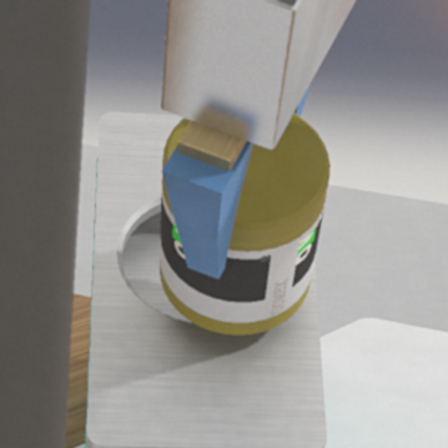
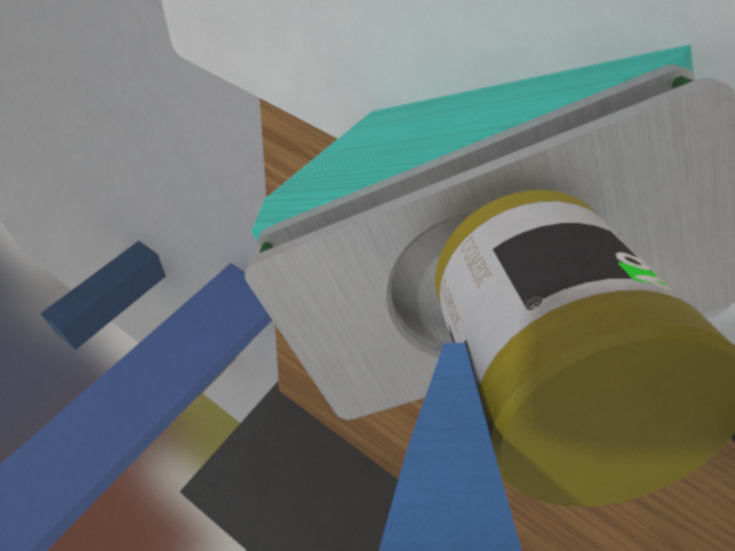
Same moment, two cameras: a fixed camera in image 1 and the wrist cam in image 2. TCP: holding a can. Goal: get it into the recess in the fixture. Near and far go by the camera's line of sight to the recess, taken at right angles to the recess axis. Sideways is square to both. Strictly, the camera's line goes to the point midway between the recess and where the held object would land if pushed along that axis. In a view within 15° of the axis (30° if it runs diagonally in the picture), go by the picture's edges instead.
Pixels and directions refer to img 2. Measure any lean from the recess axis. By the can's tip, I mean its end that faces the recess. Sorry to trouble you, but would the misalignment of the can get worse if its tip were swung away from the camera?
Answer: No

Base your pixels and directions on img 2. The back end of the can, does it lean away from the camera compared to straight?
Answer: Yes

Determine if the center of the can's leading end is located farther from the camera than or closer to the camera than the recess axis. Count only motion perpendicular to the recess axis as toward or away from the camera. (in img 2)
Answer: Closer

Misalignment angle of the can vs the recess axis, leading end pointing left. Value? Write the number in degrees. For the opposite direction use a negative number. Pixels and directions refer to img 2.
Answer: 4.0

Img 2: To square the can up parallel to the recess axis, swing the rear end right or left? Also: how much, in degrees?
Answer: 4.0 deg left

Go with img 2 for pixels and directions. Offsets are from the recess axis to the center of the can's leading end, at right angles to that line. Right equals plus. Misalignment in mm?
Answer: 18 mm

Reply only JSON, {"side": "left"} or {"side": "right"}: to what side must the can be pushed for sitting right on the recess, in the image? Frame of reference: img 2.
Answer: {"side": "left"}
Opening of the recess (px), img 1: x=203, y=255
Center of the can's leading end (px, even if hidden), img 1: x=235, y=273
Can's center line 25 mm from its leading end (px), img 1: x=238, y=239
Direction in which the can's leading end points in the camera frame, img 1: [-0.11, 0.52, 0.85]
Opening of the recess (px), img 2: x=478, y=294
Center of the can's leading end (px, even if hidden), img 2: x=519, y=268
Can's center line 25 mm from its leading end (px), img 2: x=544, y=307
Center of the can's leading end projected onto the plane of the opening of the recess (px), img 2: x=512, y=254
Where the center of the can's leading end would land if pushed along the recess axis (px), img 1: x=233, y=288

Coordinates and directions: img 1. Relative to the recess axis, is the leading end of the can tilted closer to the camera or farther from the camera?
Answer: Farther
